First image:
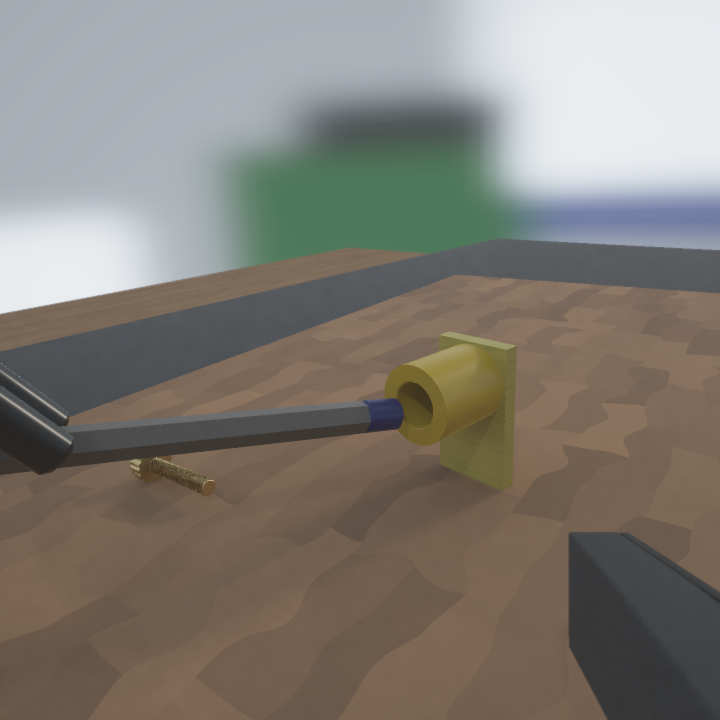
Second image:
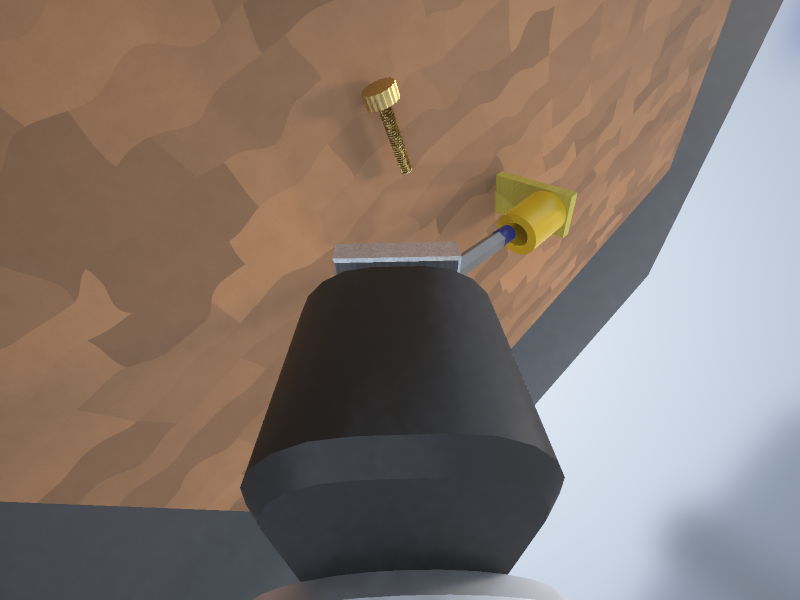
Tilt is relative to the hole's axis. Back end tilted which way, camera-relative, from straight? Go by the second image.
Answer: Toward the camera.
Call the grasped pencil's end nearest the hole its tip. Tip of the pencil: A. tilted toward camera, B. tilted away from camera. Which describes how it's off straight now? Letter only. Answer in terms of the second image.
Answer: B
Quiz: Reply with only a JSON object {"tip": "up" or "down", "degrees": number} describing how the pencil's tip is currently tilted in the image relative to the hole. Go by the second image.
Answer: {"tip": "down", "degrees": 2}
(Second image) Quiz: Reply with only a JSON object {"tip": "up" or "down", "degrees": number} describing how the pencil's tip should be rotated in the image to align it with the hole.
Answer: {"tip": "up", "degrees": 2}
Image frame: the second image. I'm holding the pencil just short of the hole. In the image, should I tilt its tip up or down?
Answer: Up
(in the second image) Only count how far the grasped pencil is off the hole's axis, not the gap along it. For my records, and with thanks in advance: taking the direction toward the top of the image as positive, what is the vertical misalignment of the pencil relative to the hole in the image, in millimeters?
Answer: +3.7 mm
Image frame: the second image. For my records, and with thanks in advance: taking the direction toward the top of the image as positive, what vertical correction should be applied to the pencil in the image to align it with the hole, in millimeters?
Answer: -3.7 mm
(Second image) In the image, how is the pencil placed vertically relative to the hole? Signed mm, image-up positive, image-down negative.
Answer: +3.7 mm
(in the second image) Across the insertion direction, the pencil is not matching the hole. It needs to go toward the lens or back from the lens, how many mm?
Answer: Back from the lens, 1.3 mm.
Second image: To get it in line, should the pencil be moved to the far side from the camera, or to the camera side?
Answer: To the far side from the camera, 1.3 mm.
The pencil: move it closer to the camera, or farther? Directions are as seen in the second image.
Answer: Farther
